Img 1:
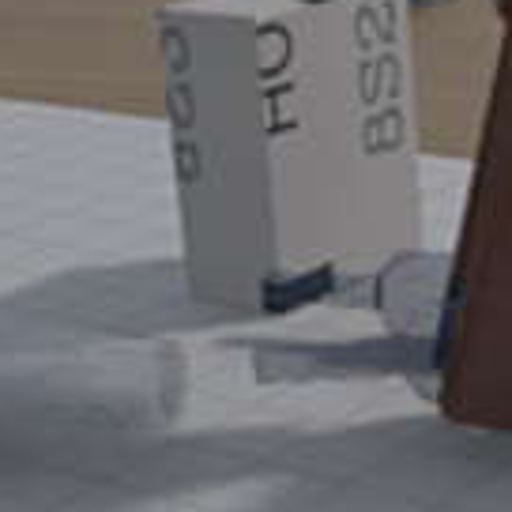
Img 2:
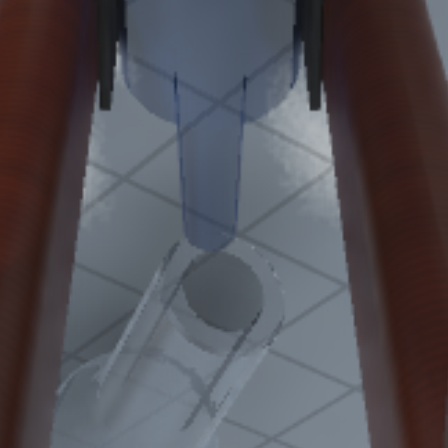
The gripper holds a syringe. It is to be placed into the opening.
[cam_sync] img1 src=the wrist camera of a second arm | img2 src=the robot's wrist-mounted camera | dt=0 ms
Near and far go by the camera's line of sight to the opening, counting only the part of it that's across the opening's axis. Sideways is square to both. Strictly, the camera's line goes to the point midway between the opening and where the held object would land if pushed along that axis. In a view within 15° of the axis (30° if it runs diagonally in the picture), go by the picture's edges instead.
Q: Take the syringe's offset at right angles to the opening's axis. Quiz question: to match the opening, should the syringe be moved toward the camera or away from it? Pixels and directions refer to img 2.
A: Away from it

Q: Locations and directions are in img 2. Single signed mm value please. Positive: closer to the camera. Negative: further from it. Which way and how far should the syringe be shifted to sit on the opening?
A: -3

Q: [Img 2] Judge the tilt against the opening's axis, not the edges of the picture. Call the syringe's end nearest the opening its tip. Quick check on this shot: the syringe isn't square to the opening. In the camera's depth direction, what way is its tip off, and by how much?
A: Away from the camera, 9°

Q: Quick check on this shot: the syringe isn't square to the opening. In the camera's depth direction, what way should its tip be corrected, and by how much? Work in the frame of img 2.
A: Toward the camera, 9°

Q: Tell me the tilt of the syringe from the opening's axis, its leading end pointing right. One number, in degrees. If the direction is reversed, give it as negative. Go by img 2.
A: 16

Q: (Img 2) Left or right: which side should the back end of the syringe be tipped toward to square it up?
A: Right

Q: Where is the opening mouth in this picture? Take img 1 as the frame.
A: (171,384)

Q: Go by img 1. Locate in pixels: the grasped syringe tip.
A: (256,367)

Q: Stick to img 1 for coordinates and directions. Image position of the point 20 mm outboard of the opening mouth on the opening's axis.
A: (313,390)

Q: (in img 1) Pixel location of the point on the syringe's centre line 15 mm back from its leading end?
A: (368,358)

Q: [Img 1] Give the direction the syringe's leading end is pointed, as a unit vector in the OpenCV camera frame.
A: [-0.99, 0.08, -0.10]

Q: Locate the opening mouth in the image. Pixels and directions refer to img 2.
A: (223,290)

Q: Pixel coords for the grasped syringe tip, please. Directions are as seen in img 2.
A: (210,227)

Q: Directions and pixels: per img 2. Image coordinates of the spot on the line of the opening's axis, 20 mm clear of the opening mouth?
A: (300,161)

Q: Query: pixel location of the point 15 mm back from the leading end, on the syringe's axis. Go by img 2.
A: (210,116)

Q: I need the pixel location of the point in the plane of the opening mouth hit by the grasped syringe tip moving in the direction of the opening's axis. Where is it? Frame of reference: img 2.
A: (174,291)

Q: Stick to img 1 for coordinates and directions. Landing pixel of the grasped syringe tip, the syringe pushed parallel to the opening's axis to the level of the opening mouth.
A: (184,364)

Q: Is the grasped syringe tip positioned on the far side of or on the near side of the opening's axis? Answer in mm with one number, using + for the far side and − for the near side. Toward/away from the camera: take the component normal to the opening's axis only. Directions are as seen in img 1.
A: 4

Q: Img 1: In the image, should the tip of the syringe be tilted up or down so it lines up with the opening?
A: up

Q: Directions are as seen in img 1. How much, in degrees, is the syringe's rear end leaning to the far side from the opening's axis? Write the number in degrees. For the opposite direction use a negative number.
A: 17

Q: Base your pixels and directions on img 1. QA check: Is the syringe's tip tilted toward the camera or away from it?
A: The tip is tilted 17° toward the camera.
